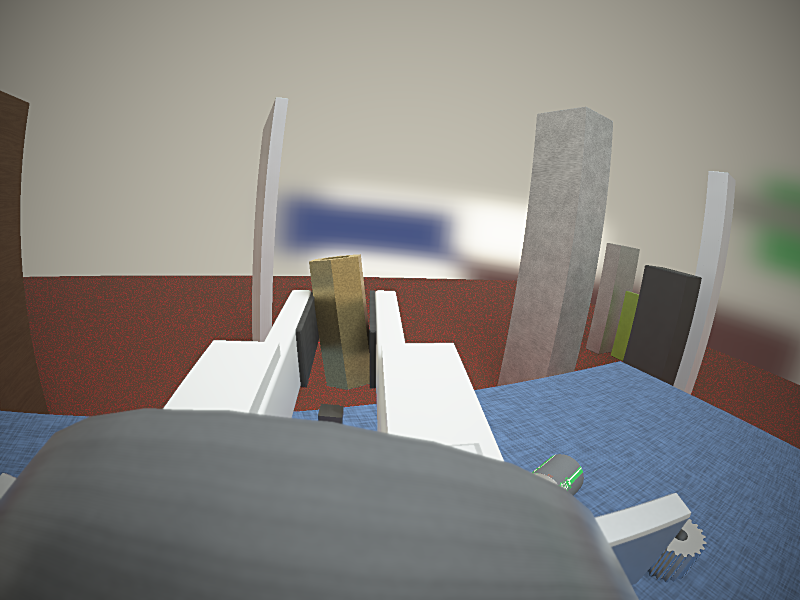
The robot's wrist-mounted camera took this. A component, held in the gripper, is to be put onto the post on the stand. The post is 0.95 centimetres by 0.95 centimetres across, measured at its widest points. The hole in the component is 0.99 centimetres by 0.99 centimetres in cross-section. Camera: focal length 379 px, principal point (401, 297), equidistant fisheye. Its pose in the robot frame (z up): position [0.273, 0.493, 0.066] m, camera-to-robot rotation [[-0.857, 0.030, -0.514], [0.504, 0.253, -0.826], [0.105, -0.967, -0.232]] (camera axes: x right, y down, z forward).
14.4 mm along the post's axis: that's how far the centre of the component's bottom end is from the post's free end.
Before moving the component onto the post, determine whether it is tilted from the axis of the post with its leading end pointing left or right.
Right

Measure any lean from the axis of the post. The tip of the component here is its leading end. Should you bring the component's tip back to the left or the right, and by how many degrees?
The left, 10.9°

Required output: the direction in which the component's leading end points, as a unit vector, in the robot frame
[-0.14, 0.15, -0.98]

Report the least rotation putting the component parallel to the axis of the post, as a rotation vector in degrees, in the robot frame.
[-8, -8, 0]

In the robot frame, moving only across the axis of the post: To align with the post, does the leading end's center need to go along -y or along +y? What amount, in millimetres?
-y, 2.9 mm

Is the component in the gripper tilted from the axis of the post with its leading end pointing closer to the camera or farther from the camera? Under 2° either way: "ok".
Closer

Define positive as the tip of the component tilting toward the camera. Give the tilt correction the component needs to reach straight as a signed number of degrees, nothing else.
-4.5
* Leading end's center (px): (351, 379)
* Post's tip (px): (331, 410)
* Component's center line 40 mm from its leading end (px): (337, 275)
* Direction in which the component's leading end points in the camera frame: [0.09, 0.98, 0.18]
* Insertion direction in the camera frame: [-0.10, 0.97, 0.23]
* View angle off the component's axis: 68.2°
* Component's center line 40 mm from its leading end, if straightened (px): (358, 276)
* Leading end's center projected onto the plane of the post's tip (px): (349, 411)
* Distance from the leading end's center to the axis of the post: 7.3 mm
